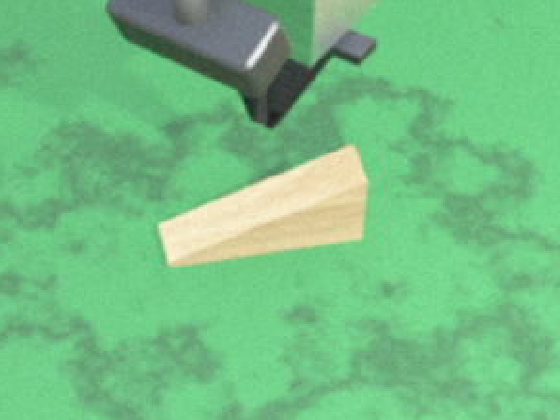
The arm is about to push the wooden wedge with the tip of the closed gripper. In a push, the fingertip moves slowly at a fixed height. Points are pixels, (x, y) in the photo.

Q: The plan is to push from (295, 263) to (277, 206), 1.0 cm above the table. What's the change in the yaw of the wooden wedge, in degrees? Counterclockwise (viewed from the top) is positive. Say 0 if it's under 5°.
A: -40
